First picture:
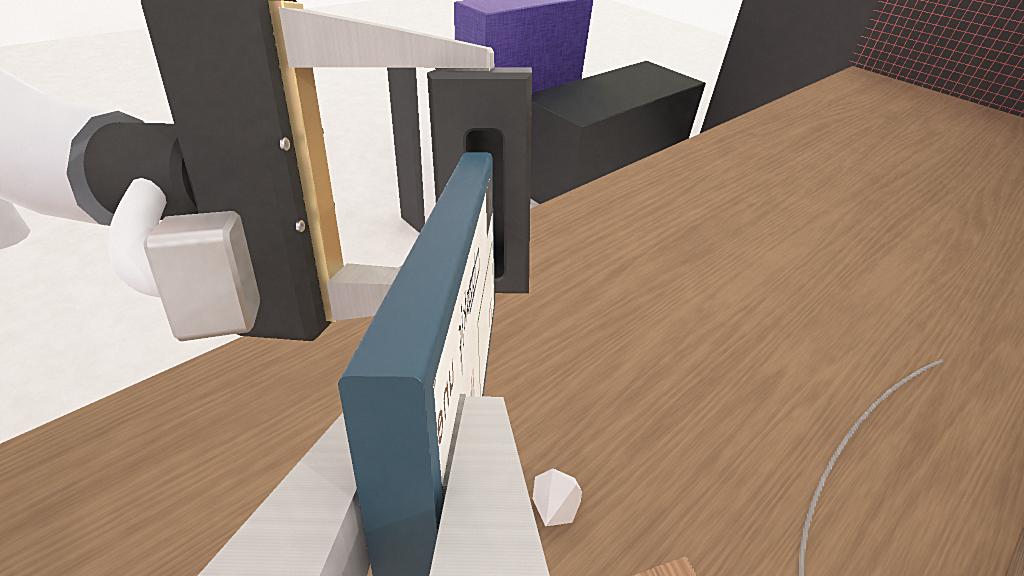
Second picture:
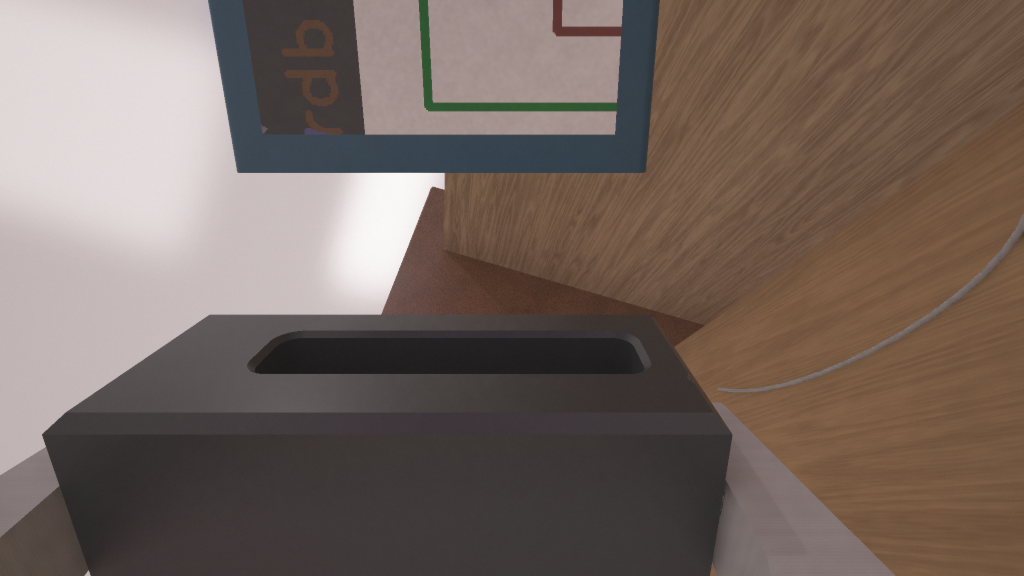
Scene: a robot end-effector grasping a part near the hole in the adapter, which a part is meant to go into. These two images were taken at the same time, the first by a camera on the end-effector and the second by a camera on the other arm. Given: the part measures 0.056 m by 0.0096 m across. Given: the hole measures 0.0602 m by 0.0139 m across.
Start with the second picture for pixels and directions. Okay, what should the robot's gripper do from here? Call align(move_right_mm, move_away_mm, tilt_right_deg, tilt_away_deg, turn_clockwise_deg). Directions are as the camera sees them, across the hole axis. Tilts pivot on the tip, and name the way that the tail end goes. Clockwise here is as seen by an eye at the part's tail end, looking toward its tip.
align(0.0, 0.0, 0, 0, 0)

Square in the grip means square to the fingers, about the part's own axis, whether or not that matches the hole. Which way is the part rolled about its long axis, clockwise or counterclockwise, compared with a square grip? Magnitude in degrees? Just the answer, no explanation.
0.0°
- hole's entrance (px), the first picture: (485, 209)
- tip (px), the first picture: (479, 235)
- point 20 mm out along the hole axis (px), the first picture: (481, 226)
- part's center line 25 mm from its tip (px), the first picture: (472, 264)
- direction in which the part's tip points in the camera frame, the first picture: [0.03, -0.43, 0.90]
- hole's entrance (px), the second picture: (452, 350)
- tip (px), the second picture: (445, 169)
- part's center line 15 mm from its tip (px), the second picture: (440, 55)
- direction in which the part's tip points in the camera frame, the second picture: [0.00, 0.95, 0.32]
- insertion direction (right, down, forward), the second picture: [0.00, 0.95, 0.32]
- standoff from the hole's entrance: 28.8 mm
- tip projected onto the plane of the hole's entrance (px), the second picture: (452, 350)
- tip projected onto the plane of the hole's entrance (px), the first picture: (485, 209)
